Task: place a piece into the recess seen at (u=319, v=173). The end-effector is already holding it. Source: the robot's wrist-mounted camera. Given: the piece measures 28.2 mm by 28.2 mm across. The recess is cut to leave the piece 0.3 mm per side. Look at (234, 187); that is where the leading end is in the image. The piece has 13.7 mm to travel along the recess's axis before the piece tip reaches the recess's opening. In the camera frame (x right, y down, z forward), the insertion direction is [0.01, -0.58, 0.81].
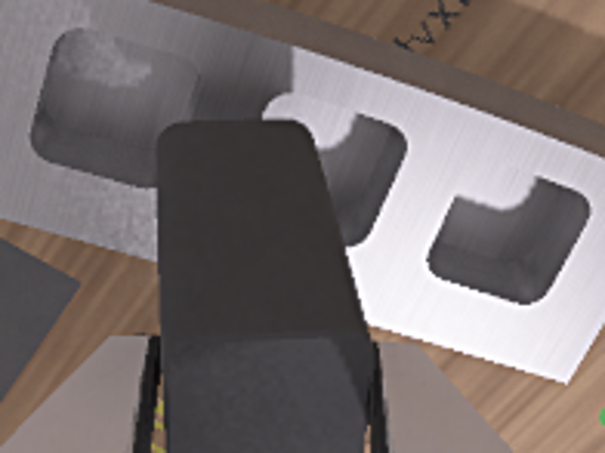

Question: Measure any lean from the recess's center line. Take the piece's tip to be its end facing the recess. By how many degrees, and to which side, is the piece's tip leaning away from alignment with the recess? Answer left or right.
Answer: 5 degrees, left
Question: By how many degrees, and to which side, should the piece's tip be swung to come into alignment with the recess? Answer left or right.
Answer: 5 degrees, right
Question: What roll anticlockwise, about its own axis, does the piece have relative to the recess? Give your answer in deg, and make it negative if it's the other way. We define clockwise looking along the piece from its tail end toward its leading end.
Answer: +18
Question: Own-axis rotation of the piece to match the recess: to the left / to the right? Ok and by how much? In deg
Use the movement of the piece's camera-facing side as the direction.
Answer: 18 degrees right
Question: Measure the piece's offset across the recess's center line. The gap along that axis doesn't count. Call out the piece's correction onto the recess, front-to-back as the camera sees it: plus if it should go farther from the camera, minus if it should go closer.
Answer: +4.7 mm
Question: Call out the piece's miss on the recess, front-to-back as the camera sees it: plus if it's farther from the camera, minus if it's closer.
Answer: -4.7 mm
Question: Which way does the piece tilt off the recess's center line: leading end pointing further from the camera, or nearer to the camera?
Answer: Nearer
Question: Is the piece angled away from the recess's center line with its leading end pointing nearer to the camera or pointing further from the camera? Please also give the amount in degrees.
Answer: 5 degrees nearer
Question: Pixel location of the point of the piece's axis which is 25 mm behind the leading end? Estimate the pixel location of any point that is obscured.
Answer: (245, 265)
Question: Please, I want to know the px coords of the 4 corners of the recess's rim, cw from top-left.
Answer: (274, 85), (416, 132), (360, 254), (226, 213)
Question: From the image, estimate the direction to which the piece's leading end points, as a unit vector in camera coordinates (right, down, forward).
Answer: [-0.07, -0.64, 0.77]
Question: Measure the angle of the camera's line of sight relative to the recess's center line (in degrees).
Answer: 26
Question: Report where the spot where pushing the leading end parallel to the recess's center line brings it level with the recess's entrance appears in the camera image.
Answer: (235, 155)
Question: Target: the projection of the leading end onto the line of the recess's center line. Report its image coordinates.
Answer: (324, 205)
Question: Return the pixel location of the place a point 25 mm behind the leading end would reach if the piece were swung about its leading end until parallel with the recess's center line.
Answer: (232, 255)
